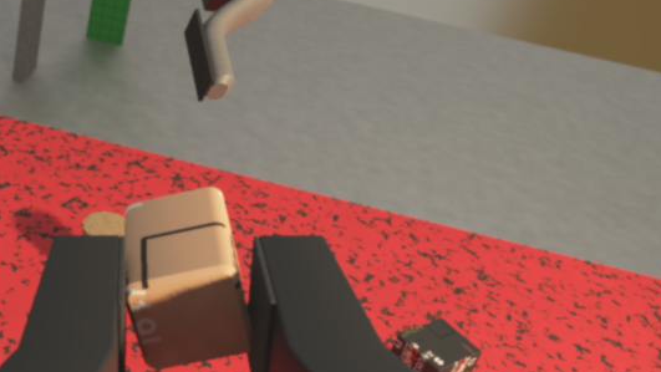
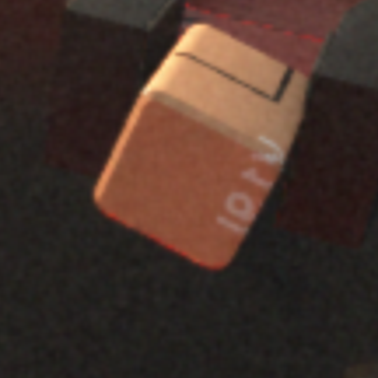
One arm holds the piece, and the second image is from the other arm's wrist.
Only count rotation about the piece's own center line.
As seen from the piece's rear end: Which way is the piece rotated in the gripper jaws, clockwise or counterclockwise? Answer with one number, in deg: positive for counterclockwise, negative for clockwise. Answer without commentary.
+14
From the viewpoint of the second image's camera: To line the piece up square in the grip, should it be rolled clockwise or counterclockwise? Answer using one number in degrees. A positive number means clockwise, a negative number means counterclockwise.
-14
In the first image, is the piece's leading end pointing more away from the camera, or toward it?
away
